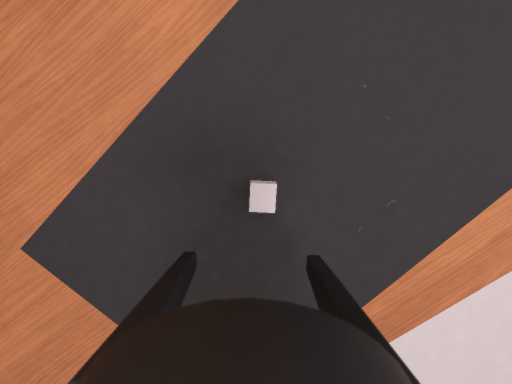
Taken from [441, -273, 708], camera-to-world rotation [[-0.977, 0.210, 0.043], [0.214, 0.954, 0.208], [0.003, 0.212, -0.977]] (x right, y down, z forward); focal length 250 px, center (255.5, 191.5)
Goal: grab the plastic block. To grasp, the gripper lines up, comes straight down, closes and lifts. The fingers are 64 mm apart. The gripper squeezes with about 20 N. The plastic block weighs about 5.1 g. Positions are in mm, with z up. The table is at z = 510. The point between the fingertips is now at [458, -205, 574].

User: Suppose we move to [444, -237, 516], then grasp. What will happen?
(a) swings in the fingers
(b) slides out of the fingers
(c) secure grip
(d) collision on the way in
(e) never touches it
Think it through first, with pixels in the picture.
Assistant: Open fingertips: [220, 183] and [302, 185]
Their height above the table: 6 mm
Way in: clear.
The fingers overlap it by 7 mm from their tips.
Width at the pads: 19 mm
Once gripped, the pads press on it head-on.
Weight: about 5.1 g
Center of mass: [262, 196], 9 mm horizontally from the middle of where it's gripped
The pads can hold that.
Answer: c
